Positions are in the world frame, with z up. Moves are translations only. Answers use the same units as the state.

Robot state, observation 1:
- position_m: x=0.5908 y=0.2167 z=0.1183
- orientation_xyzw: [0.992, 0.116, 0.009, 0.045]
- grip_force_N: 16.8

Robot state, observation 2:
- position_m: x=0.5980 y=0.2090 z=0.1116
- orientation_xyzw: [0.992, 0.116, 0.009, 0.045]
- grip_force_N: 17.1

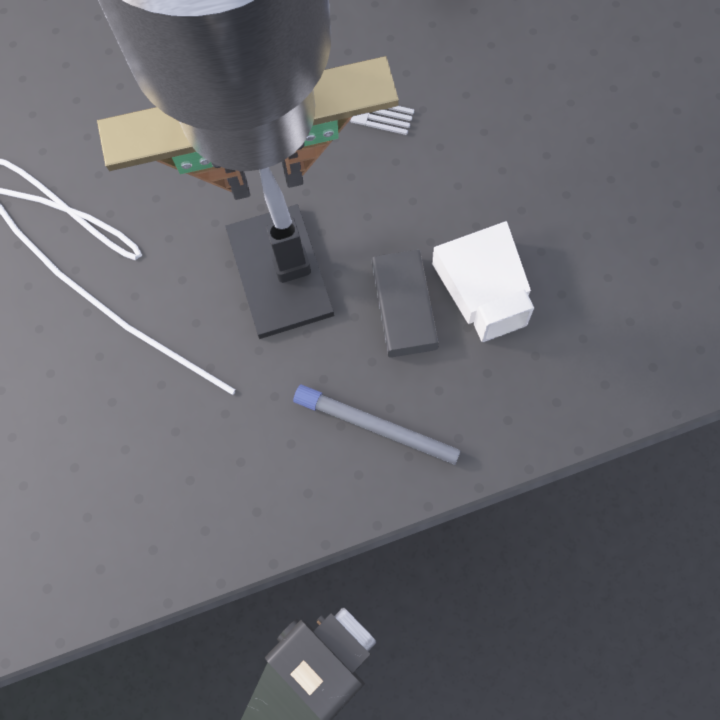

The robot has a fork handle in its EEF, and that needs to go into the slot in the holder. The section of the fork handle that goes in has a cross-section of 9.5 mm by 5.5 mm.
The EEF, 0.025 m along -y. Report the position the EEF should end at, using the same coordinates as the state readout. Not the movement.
x=0.5980 y=0.1840 z=0.1116
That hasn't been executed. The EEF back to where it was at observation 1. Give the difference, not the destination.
x=-0.0072 y=0.0077 z=0.0067
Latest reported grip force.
17.1 N
